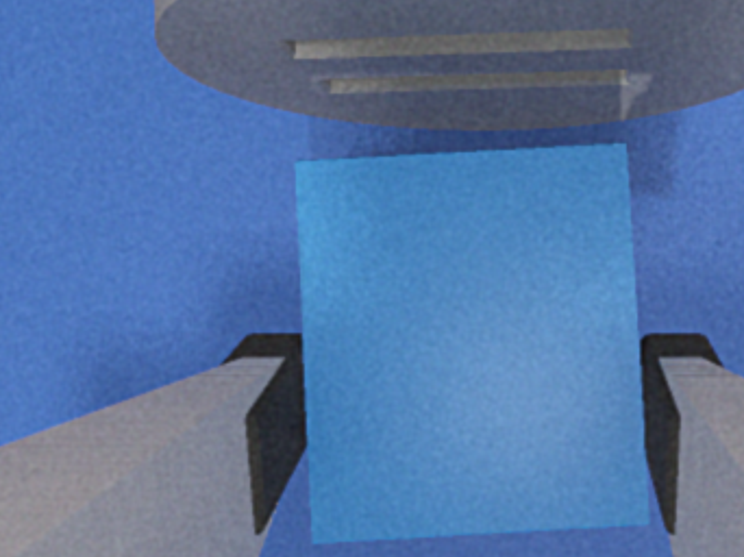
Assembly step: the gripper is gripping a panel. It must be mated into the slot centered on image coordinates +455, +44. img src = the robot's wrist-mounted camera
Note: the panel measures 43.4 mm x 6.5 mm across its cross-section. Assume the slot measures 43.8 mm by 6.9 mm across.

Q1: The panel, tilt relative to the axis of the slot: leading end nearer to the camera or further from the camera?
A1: Further
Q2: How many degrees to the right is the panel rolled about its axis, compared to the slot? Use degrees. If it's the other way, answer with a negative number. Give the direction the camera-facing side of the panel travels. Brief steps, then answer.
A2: Across its leading end, its midline runs from (300, 165) to (624, 147)
Matched to the slot, that would run from (303, 168) to (624, 144)
So it's rolled about 5° to the right
Answer: 5
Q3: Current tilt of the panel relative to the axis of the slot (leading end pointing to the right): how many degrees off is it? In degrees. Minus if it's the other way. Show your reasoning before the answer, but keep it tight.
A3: Leading end at (462, 156)
30 mm back along its center line: (474, 380)
If it were straight, that would be at (464, 380)
The difference has a component of 10.0 px to the right
At about 7.53 px/mm, that's 10.0 / 7.53 = 1.3 mm
Its tail end leans asin(1.3 / 30) = 2° that way, so its leading end points to the left
Answer: -2
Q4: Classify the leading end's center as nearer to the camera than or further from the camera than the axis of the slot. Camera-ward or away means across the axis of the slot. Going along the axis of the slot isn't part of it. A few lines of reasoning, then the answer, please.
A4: Leading end at (462, 156), slot at (455, 44)
Gap along the axis ≈ 13.1 mm
Pushed straight in, it lands at (461, 59)
Its miss has a component of 14.9 px further from the camera
Scale that way ≈ 2.23 px/mm
Offset = 14.9 / 2.23 = 6.7 mm
Answer: Further
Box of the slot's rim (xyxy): [279, 30, 628, 57]
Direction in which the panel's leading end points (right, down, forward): [-0.06, -1.00, 0.05]
